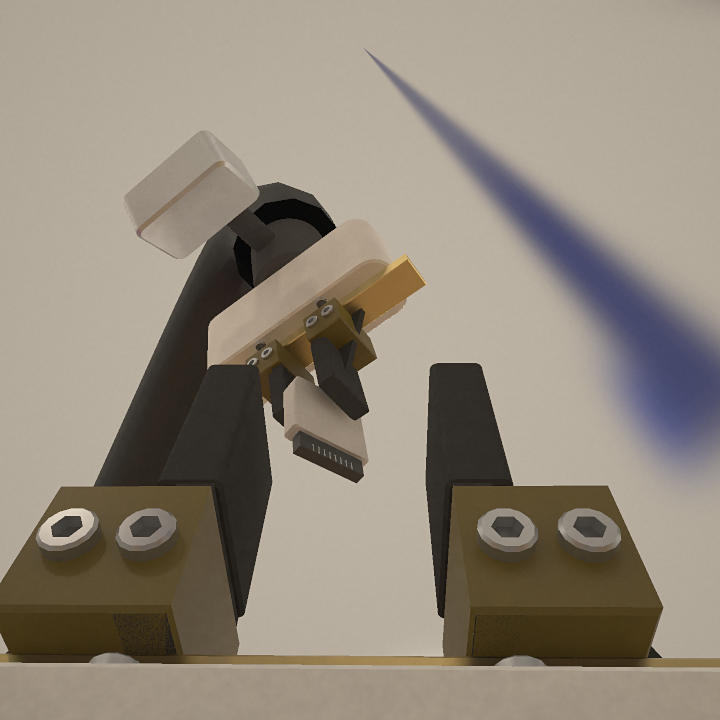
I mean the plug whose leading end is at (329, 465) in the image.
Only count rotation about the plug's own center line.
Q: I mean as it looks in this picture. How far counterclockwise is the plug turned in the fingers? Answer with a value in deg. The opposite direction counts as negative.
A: 18
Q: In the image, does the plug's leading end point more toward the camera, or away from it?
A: Toward
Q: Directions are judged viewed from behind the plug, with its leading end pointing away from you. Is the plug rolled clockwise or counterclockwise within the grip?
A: Clockwise
